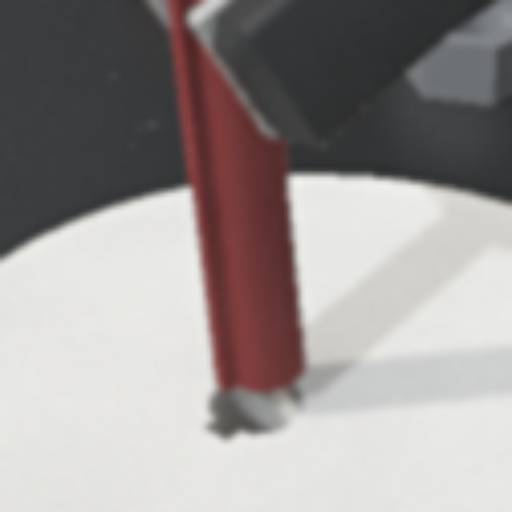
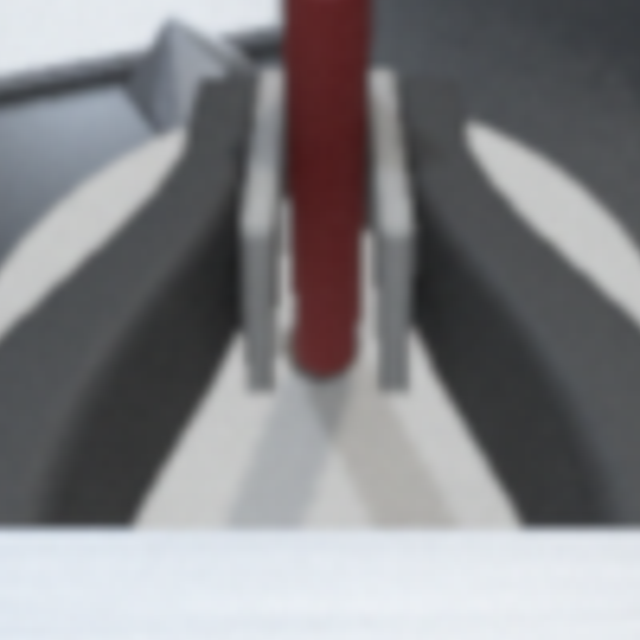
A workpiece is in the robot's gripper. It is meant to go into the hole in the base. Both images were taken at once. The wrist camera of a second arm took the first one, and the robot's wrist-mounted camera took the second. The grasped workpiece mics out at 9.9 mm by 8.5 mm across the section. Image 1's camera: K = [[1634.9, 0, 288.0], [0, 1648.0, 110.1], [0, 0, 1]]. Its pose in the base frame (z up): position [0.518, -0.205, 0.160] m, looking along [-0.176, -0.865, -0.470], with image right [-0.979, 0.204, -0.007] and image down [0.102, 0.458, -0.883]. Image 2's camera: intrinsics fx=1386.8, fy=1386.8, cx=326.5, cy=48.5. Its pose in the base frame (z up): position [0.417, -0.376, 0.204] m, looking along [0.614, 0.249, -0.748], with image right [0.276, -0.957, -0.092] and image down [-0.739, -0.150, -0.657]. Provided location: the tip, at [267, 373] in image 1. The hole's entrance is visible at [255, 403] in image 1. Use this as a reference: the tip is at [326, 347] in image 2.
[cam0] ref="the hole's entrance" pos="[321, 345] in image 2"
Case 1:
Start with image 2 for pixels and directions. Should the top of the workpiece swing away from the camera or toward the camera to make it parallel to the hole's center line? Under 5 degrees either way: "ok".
ok
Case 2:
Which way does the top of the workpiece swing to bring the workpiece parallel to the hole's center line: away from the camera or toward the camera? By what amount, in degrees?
Toward, 1 degree
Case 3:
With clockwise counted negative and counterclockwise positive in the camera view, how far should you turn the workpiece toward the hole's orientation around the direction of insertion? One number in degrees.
+18°
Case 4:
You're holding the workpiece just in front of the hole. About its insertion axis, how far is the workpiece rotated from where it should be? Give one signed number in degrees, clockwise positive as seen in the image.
+18°
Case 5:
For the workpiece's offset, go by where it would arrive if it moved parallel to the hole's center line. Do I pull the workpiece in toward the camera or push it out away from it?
Push it out away from the camera, 2 mm.
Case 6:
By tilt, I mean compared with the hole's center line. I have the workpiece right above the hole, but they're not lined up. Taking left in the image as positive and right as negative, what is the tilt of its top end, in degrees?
-6°
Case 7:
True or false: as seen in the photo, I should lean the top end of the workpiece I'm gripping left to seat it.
True
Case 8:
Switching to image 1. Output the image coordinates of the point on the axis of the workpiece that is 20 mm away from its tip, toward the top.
[248, 201]
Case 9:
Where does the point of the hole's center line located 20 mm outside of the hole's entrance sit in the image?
[252, 239]
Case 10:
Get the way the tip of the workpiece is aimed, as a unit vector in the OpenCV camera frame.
[0.09, 0.91, 0.41]
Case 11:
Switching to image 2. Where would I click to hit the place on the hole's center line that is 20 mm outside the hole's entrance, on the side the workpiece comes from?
[304, 255]
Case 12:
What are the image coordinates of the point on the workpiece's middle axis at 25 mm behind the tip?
[326, 222]
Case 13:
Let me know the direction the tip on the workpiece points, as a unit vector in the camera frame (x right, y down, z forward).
[0.00, 0.69, 0.72]
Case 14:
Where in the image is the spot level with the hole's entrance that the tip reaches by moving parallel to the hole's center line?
[328, 358]
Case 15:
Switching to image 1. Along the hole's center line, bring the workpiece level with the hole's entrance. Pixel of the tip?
[267, 393]
